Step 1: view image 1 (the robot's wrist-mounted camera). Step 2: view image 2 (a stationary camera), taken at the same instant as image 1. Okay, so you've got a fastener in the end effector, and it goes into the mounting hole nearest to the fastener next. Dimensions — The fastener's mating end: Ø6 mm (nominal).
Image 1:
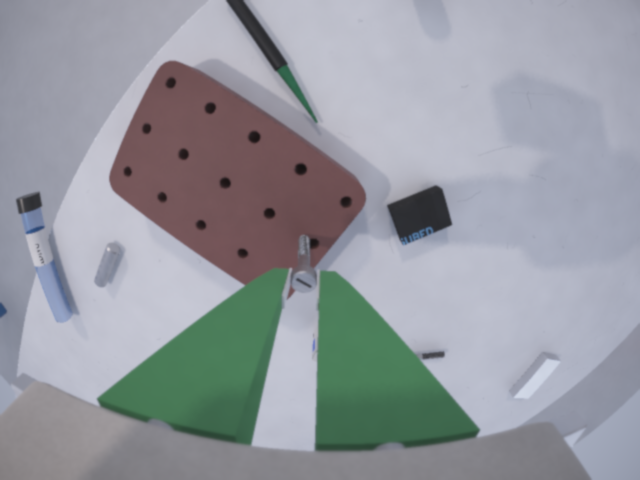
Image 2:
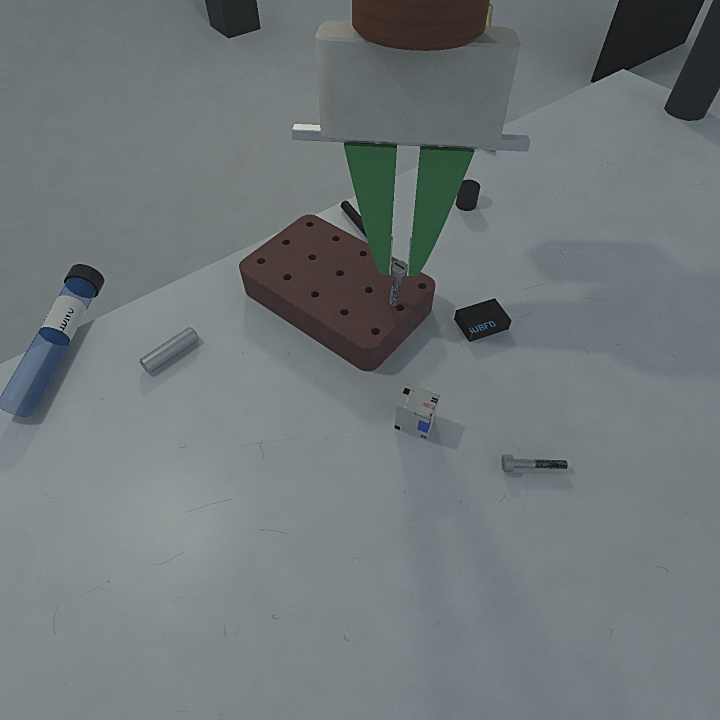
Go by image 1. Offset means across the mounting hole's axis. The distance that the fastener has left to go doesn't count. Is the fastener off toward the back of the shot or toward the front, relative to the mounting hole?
Toward the front
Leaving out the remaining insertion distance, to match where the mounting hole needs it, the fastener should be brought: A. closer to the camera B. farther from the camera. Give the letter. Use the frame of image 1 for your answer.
B
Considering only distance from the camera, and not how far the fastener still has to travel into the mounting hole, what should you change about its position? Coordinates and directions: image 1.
Move it farther from the camera
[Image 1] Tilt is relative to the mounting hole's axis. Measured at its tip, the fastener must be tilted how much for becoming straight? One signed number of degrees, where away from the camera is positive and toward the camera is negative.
+5°
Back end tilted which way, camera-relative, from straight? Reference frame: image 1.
Away from the camera.
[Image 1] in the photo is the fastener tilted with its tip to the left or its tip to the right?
left
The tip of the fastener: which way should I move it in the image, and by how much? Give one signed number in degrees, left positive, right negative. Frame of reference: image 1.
-4°
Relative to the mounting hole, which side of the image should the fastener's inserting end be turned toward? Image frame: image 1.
Right
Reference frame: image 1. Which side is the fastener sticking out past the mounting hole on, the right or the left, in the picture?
left
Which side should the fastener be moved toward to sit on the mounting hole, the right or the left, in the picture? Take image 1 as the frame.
right
